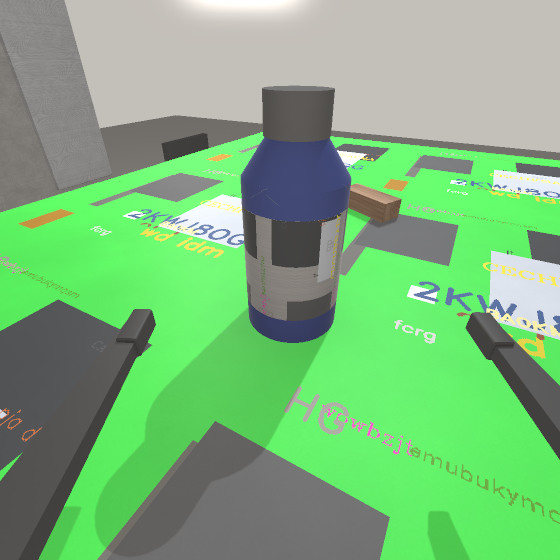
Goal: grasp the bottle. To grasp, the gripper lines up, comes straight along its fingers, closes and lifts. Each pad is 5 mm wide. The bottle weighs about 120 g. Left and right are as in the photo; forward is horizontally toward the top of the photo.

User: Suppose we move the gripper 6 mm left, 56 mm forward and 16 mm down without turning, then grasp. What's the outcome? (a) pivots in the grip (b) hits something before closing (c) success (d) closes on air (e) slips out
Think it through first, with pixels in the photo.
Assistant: Open fingertips: [184, 269] and [394, 270]
Their height above the table: 32 mm
Way in: clear.
The fingers overlap it by 19 mm from their tips.
Width at the pads: 46 mm
Once gripped, the pads press on it about 15° from head-on.
Weight: about 120 g
Center of mass: [293, 237]
The pads can hold that.
Answer: c

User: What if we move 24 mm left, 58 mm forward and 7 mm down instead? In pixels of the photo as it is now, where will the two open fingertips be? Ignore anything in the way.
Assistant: [146, 252] and [360, 254]

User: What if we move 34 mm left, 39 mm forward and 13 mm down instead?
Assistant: [112, 283] and [343, 285]

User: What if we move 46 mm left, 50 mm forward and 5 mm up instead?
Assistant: [85, 236] and [317, 238]

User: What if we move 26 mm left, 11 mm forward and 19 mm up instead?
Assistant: [76, 253] and [394, 256]
